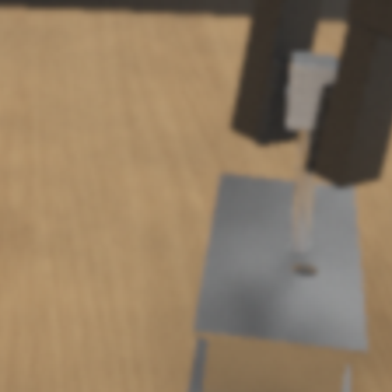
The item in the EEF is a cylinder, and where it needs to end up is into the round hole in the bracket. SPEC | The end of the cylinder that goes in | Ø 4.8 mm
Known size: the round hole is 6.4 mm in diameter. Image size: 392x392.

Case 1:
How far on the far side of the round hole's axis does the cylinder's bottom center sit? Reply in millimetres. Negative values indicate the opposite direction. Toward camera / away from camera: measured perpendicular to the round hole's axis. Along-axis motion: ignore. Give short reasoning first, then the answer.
Bottom at (299, 248), round hole at (304, 269)
Gap along the axis ≈ 1.6 mm
Pushed straight in, it lands at (298, 254)
Its miss has a component of 14.2 px farther from the camera
Scale that way ≈ 1.95 px/mm
Offset = 14.2 / 1.95 = 7.3 mm
Answer: 7.3
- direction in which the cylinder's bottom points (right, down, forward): [-0.04, 0.91, 0.41]
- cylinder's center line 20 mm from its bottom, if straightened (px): (309, 175)
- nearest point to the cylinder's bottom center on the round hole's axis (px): (305, 264)
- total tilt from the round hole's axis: 4°
